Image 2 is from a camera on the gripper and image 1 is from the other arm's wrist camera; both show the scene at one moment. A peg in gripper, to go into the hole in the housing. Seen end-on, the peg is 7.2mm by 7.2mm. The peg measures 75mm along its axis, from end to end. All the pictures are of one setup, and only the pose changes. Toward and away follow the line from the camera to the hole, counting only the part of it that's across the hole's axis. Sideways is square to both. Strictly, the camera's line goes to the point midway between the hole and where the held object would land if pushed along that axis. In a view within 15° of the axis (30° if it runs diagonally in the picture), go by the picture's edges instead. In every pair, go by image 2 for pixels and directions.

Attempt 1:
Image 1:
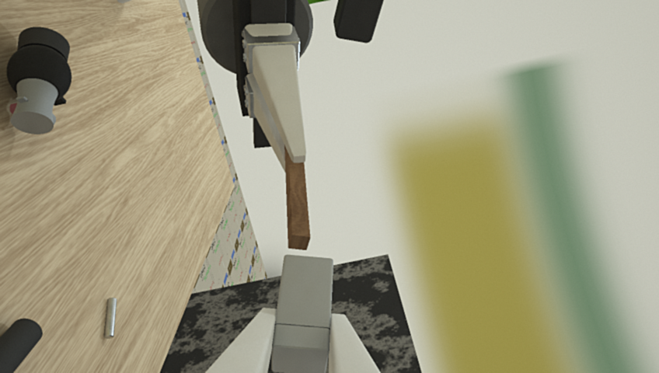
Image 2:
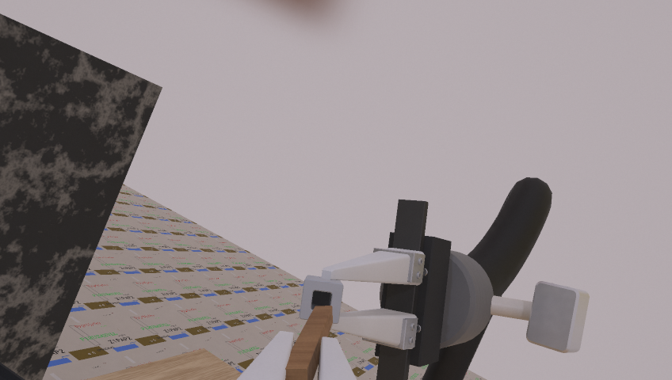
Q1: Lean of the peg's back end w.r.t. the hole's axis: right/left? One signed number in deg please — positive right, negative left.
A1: -6
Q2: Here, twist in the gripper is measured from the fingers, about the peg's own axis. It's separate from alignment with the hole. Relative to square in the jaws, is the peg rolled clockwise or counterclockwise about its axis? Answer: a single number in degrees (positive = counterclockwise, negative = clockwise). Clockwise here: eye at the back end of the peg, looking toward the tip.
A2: +10
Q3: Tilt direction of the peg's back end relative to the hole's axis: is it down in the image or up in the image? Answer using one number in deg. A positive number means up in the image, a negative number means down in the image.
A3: -6
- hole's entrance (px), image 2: (321, 301)
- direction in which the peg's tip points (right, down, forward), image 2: [0.08, 0.01, 1.00]
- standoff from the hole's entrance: 11.1 mm

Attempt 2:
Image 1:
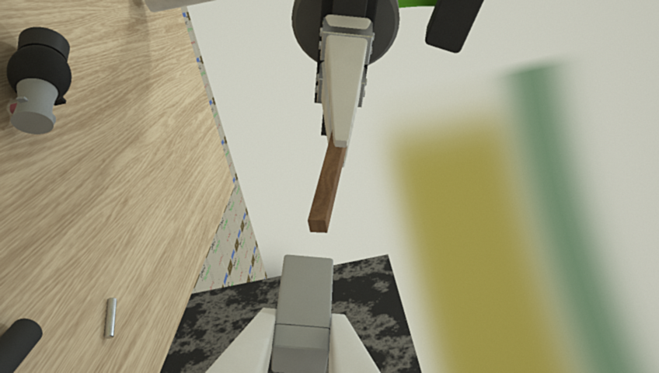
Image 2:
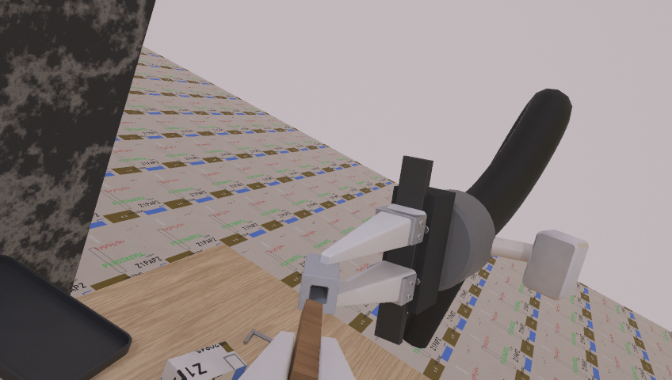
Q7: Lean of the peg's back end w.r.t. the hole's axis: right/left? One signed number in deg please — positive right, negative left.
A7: 0
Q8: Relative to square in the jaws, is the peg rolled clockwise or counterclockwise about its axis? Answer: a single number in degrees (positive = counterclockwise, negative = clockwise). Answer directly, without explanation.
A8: -12
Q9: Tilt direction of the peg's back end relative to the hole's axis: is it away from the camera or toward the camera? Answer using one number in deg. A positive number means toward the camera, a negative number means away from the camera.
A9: +7
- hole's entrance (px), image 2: (318, 294)
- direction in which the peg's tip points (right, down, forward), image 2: [-0.01, -0.04, 1.00]
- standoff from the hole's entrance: 22.9 mm

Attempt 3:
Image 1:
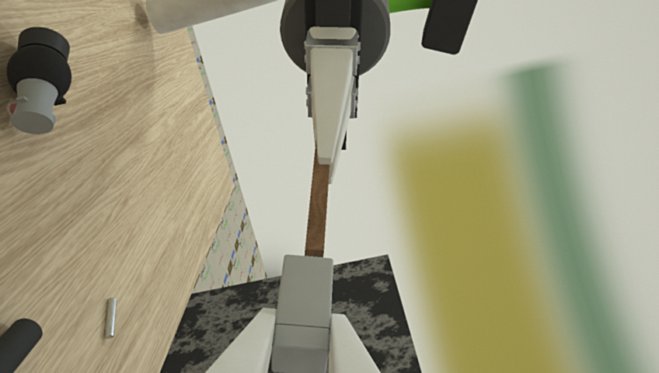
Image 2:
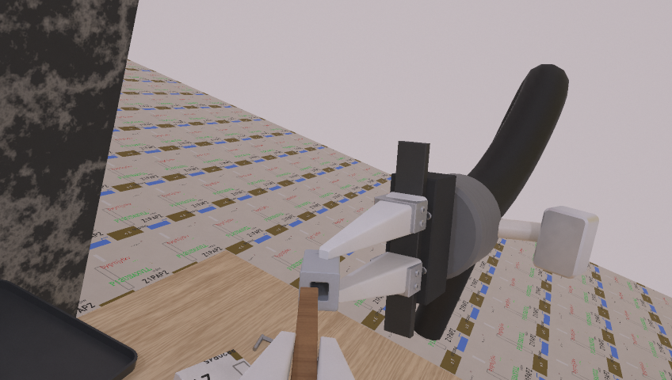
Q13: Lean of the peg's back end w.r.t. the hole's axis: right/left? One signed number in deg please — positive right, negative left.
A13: +2
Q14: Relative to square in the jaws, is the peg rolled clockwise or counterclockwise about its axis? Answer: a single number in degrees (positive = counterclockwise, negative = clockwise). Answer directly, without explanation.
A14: +5
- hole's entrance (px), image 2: (319, 291)
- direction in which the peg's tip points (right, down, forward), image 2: [-0.03, -0.16, 0.99]
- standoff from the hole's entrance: 10.0 mm

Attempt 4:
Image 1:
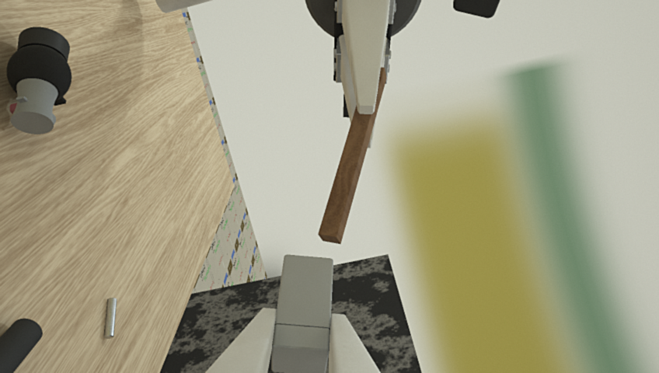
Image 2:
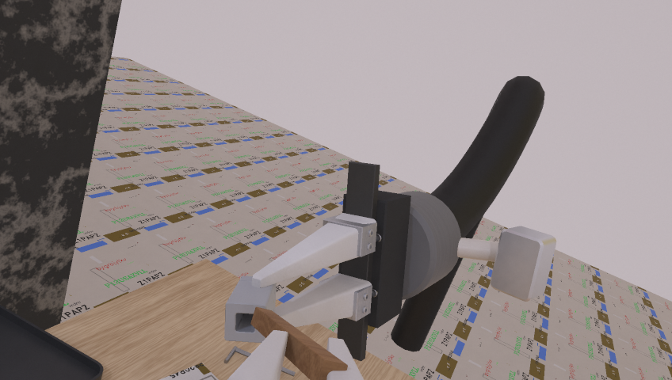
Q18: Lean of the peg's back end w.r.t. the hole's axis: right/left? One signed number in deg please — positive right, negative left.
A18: +17
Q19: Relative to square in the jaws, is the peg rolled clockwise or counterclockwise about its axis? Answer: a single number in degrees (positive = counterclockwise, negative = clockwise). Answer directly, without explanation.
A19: -9
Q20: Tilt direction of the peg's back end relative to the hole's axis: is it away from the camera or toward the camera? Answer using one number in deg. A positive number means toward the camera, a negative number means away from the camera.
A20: +19
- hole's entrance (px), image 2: (245, 323)
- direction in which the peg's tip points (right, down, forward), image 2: [-0.38, 0.02, 0.92]
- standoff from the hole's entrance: 8.7 mm
